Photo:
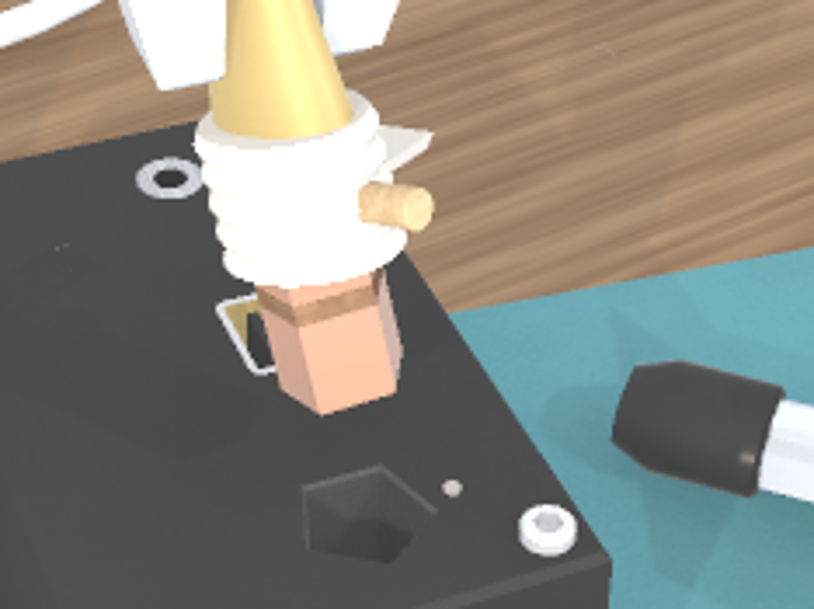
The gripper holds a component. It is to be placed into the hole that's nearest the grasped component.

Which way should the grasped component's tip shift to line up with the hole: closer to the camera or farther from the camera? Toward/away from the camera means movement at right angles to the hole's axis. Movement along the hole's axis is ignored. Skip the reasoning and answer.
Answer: Closer
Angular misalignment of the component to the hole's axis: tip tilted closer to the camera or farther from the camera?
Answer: Closer
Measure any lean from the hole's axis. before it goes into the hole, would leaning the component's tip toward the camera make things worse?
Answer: yes
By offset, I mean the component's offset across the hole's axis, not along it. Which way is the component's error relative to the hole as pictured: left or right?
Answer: Left
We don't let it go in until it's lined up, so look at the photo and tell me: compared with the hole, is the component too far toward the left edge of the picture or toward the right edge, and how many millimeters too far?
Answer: Toward the left edge, 2.3 mm
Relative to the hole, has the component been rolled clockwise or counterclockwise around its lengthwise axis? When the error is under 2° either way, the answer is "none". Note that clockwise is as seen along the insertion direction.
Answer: Counterclockwise
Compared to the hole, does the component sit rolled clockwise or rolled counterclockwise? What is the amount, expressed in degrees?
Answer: 27.6° counterclockwise
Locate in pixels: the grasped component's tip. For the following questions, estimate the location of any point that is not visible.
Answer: [347, 382]
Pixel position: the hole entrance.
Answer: [364, 514]
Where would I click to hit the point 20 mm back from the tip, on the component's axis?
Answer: [307, 219]
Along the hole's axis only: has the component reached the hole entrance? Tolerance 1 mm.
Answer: No
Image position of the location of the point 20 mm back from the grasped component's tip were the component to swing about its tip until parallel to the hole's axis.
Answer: [351, 239]
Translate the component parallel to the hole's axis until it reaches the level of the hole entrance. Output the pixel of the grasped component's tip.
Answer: [345, 470]
